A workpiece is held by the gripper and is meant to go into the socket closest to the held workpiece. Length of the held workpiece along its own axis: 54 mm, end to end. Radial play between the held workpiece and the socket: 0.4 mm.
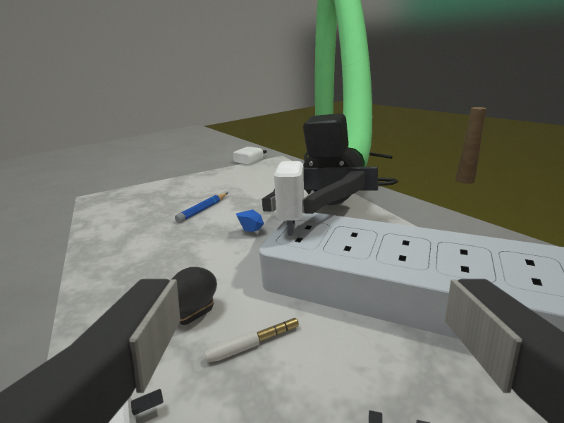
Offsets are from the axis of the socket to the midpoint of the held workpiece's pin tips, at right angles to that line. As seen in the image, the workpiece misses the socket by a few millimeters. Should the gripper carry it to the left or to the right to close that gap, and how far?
To the right, 10 mm
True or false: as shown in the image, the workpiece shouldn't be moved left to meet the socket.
True
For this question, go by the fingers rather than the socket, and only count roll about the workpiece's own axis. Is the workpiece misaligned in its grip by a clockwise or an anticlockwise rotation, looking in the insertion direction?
Anticlockwise
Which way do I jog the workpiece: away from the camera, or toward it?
toward
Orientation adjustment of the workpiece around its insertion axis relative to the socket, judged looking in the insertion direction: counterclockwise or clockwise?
clockwise
